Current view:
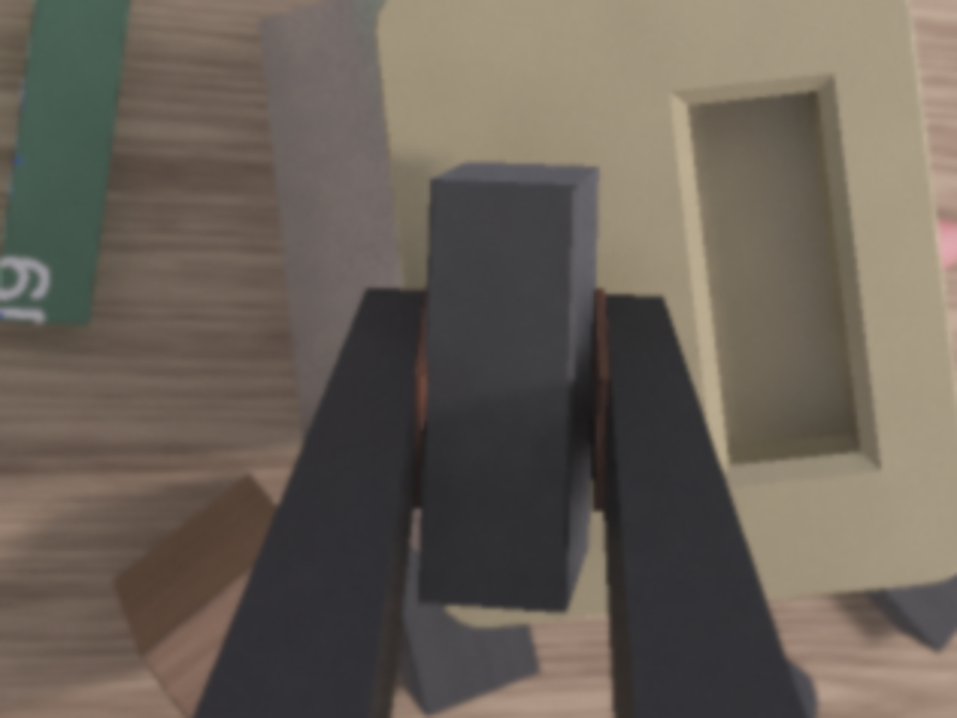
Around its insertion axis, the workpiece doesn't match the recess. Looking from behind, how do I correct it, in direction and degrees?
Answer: Counter-clockwise by 8°
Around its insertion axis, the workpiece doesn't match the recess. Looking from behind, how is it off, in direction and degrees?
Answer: Clockwise by 8°
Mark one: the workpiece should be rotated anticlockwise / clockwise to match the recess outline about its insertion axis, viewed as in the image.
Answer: anticlockwise
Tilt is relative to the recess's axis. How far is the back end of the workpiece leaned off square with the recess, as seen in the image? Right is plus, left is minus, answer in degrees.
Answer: -5°
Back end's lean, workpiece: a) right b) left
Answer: b
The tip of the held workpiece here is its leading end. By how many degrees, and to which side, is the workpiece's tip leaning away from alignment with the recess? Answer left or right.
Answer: 5 degrees, right
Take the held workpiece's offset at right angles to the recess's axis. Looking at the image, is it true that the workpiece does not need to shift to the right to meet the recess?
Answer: No
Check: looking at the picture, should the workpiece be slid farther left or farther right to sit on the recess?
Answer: Farther right
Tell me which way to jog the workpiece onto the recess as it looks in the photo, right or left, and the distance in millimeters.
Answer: Right, 29.3 millimeters
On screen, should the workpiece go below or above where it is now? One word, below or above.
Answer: above
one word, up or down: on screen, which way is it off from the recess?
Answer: down
